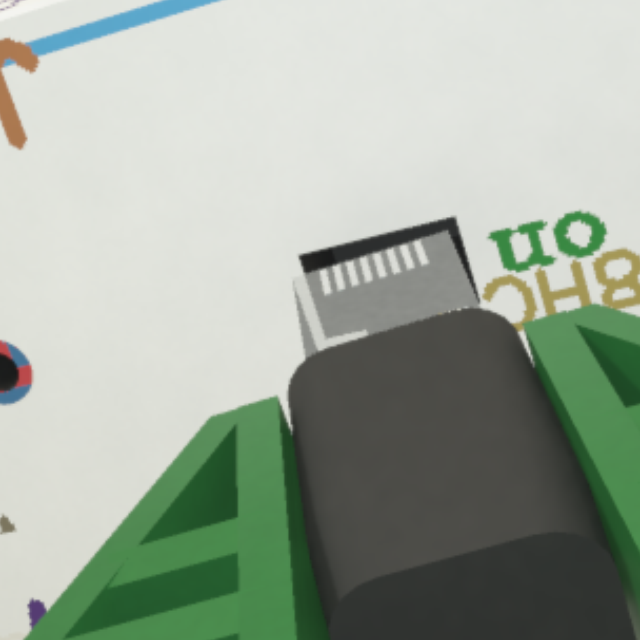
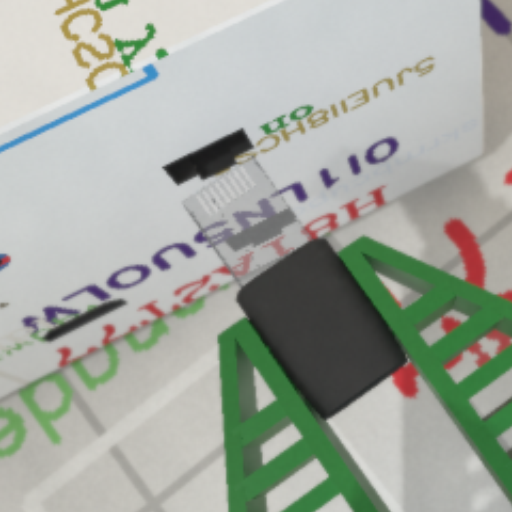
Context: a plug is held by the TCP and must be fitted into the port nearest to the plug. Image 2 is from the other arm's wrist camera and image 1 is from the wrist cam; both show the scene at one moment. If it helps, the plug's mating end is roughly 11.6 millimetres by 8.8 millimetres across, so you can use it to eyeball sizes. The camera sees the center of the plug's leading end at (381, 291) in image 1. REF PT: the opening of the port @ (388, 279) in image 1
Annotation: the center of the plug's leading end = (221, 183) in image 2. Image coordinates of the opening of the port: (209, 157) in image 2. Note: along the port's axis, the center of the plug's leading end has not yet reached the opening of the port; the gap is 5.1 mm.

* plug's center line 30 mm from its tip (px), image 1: (464, 574)
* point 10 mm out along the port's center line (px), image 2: (238, 215)
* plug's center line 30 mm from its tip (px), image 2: (344, 358)
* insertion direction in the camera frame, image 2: [-0.47, -0.85, 0.25]
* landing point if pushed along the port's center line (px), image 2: (206, 154)
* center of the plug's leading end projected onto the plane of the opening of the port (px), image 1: (383, 264)
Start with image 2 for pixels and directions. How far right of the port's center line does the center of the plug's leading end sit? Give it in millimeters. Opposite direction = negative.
-0.2
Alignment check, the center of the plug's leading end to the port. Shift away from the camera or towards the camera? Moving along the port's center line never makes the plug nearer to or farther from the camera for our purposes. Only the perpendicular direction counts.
away
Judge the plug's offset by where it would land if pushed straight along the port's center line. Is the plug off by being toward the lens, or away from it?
Toward the lens, 1.3 mm.
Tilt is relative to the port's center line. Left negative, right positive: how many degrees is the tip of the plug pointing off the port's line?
-8°
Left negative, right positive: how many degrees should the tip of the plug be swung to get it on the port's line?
8°
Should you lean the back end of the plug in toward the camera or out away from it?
toward
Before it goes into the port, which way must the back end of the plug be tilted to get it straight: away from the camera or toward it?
The back end must be tilted 7° toward the camera.
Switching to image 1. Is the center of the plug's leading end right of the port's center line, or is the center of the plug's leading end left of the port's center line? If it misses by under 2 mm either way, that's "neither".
neither
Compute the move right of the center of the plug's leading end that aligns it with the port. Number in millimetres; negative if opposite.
0.5
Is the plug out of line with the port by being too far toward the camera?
Yes
